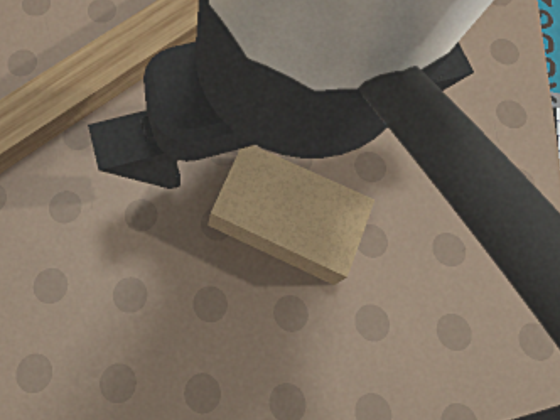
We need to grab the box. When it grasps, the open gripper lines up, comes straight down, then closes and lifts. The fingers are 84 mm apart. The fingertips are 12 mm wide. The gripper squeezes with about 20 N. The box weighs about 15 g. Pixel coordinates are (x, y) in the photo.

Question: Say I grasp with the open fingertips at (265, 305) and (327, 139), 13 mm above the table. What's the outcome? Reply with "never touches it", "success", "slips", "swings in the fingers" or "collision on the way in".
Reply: success
